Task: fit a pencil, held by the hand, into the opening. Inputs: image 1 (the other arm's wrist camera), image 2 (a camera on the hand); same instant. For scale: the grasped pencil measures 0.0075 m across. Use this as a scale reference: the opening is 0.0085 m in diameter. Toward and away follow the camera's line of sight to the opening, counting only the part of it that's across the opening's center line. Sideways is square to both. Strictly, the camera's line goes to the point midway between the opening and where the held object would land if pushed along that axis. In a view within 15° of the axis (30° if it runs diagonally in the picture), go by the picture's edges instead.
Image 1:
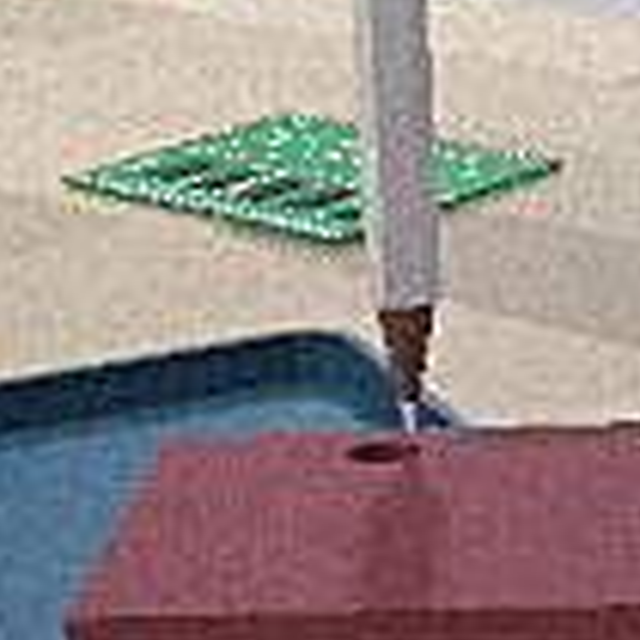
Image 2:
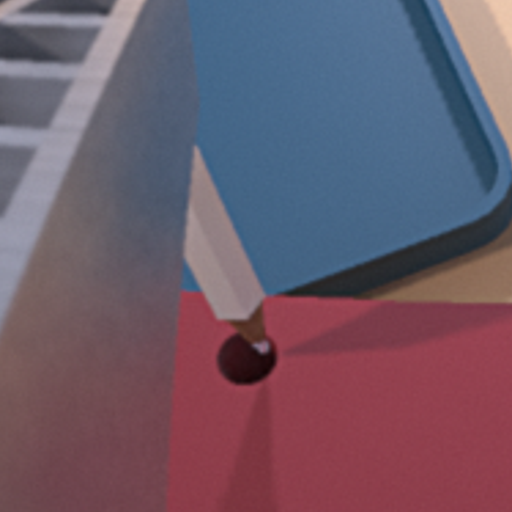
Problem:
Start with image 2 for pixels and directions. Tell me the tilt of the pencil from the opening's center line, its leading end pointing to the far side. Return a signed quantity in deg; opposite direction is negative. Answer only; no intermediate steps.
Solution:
-2.0
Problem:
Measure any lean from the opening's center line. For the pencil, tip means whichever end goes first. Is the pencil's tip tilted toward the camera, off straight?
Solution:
Yes.
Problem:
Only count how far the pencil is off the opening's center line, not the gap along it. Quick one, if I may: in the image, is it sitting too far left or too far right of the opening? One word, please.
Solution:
right
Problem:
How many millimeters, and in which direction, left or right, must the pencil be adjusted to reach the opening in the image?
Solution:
2.5 mm, left
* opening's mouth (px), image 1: (385, 452)
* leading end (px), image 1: (411, 431)
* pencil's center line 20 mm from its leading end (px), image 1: (401, 228)
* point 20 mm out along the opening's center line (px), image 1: (378, 252)
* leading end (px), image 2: (264, 349)
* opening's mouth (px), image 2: (247, 357)
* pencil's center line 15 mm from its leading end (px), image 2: (231, 287)
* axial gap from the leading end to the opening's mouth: 2.1 mm
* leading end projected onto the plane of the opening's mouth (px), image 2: (267, 357)
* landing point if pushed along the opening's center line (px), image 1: (412, 451)
